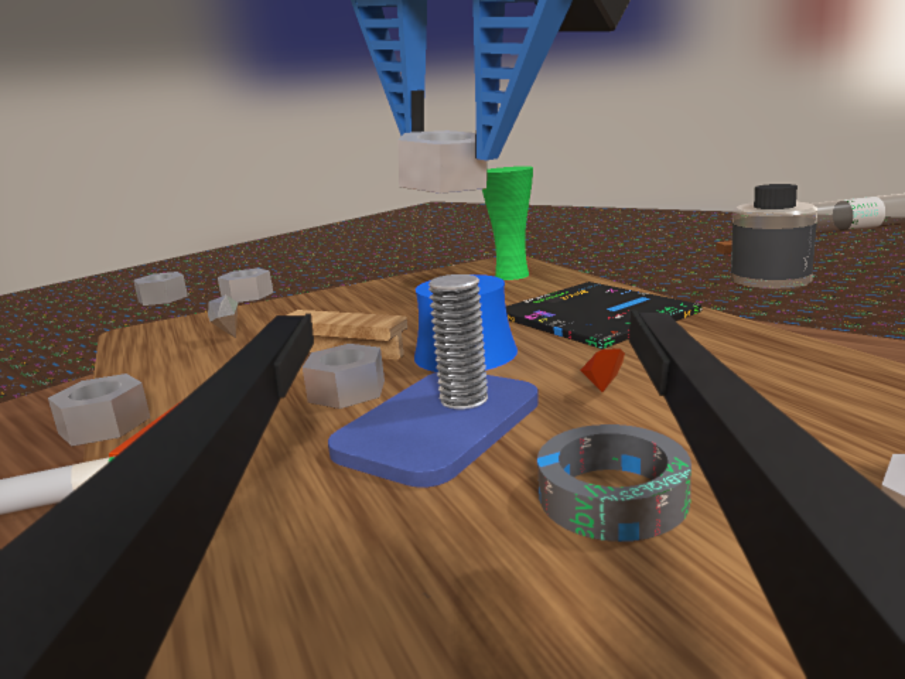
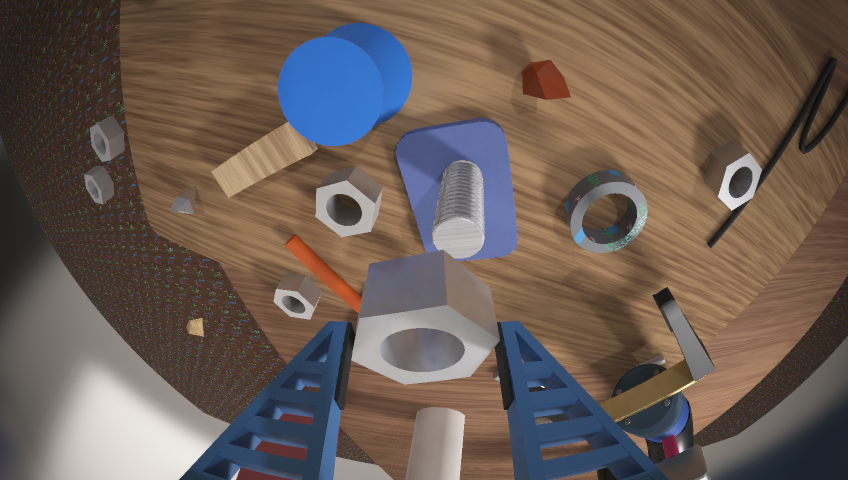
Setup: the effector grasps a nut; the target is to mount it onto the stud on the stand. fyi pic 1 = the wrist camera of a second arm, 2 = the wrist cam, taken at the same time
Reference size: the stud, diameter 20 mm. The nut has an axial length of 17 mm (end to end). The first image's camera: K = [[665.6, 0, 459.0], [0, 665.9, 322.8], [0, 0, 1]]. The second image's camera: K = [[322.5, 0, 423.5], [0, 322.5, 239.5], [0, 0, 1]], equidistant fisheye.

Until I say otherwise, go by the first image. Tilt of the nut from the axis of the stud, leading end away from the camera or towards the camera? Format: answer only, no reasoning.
Away
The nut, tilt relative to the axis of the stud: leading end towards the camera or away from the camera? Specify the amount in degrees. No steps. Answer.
6° away
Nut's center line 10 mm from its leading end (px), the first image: x=444, y=156
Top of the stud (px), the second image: x=457, y=239
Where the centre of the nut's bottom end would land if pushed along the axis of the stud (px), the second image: x=436, y=223
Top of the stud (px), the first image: x=453, y=280
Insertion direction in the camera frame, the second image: [0.14, -0.61, 0.78]
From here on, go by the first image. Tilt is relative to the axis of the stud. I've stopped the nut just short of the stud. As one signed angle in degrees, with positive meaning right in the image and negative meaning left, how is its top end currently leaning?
5°
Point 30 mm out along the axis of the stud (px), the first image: x=446, y=200
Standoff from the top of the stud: 35.5 mm
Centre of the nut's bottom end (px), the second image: x=422, y=299
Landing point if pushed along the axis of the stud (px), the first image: x=452, y=273
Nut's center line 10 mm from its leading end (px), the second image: x=422, y=328
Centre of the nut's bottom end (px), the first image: x=444, y=183
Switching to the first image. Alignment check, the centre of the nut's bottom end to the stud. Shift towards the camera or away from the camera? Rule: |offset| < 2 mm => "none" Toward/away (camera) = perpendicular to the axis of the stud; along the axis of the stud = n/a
Towards
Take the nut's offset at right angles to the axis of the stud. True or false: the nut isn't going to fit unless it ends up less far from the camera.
True
